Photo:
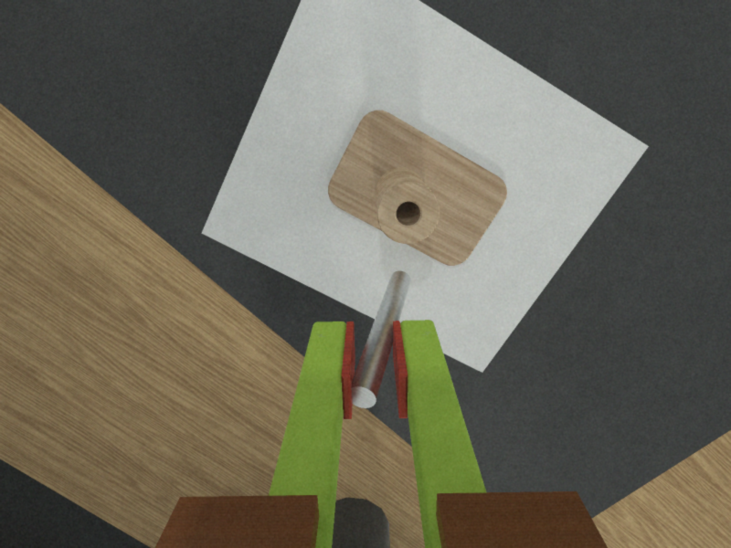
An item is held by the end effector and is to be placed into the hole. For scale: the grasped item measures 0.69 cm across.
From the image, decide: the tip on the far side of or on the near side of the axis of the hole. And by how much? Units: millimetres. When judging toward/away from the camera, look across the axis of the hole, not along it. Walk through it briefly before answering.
Tip at (400, 279), hole at (408, 214)
Gap along the axis ≈ 12.6 mm
Pushed straight in, it lands at (398, 267)
Its miss has a component of 48.8 px to the far side
Scale that way ≈ 2.72 px/mm
Offset = 48.8 / 2.72 = 17.9 mm
Answer: 17.9 mm to the far side
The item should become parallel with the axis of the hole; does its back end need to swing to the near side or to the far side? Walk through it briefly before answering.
Tip at (400, 279)
50 mm back along its center line: (364, 387)
If it were straight, that would be at (415, 357)
The difference has a component of 23.3 px to the far side
At about 3.71 px/mm, that's 23.3 / 3.71 = 6.3 mm
Its back end leans asin(6.3 / 50) = 7° that way, so its tip points to the near side
Answer: near side
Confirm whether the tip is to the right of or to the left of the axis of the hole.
left
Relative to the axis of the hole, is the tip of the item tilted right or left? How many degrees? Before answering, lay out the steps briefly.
Tip at (400, 279)
50 mm back along its center line: (364, 387)
If it were straight, that would be at (415, 357)
The difference has a component of 58.6 px left
At about 4.24 px/mm, that's 58.6 / 4.24 = 13.8 mm
Its back end leans asin(13.8 / 50) = 16° that way, so its tip points right
Answer: 16° right
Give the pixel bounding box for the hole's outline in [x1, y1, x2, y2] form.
[396, 201, 420, 226]
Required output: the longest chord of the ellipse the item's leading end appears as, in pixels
21
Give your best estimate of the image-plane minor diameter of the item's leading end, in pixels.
17
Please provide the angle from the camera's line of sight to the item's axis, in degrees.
33
